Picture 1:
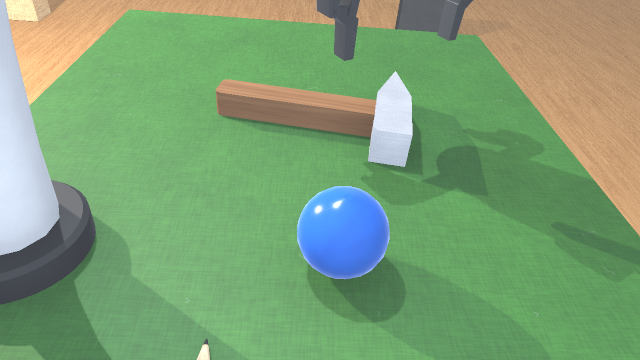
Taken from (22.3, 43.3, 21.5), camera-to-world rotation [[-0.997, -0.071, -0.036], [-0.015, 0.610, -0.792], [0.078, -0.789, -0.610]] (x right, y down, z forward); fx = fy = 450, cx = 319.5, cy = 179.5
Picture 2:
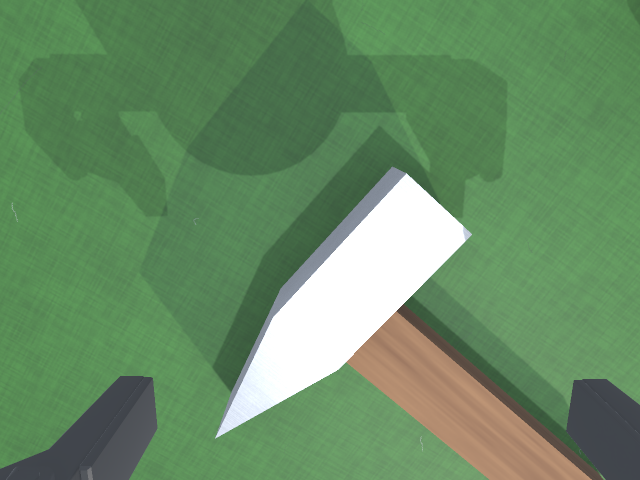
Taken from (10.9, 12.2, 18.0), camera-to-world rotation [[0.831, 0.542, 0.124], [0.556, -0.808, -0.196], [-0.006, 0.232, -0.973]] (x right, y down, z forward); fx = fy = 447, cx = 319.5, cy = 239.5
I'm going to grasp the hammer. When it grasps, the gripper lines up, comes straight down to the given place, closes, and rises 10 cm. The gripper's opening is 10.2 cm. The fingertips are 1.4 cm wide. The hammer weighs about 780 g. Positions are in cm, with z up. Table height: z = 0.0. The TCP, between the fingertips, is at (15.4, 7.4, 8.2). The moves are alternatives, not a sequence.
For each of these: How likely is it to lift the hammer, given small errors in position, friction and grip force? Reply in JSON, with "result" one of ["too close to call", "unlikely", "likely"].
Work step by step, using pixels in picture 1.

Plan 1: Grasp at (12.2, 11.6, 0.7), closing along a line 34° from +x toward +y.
Open fingertips: (378, 170) and (466, 140)
Their height above the table: 0.7 cm
Way in: clear.
The fingers overlap it by 2.4 cm from their tips.
They meet a corner or a slope.
That's too steep for friction to hold.
Answer: {"result": "unlikely"}

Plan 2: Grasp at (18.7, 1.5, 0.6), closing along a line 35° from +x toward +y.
Open fingertips: (303, 104) and (382, 84)
Their height above the table: 0.6 cm
Way in: a finger hits the hammer at (303, 90).
Answer: {"result": "unlikely"}
